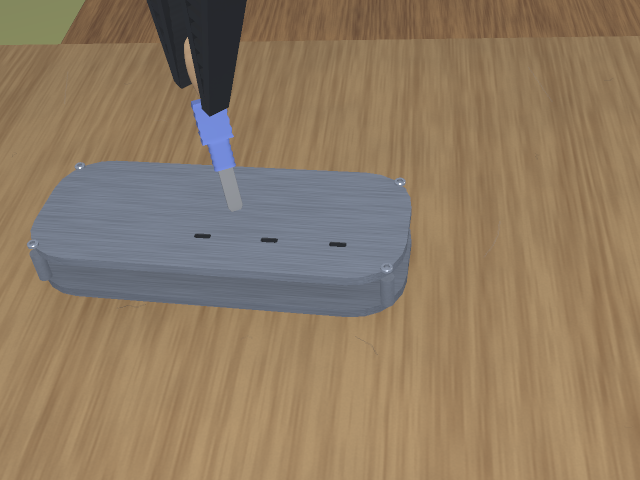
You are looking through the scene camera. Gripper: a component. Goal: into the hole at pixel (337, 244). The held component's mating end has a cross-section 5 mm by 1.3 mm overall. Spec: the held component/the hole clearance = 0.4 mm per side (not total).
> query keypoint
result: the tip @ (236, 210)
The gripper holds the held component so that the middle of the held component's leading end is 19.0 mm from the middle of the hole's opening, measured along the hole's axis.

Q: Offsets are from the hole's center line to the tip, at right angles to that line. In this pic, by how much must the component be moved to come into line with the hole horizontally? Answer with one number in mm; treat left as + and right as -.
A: -33.1 mm

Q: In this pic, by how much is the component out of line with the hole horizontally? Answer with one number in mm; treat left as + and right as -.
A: +33.1 mm

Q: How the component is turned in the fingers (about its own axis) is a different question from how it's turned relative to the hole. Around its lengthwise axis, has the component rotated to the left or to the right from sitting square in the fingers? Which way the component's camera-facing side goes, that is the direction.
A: left

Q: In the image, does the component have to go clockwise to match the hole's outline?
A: Yes.

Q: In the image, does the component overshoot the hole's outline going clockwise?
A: No.

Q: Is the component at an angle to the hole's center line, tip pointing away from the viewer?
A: no

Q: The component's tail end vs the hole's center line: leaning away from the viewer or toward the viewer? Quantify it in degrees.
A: away, 15 degrees

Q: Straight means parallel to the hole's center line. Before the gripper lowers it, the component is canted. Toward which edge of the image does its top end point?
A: Left

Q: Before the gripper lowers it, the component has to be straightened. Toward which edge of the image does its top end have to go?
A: Right
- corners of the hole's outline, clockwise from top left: (330, 242), (346, 243), (345, 246), (329, 245)
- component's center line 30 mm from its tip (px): (214, 127)
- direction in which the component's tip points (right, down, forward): [0.20, 0.87, 0.45]
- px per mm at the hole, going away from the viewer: 1.9
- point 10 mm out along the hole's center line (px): (336, 223)
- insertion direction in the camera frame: [0.07, 0.74, 0.67]
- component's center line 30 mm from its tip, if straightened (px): (223, 137)
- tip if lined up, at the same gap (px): (334, 203)
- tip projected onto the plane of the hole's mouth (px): (243, 250)
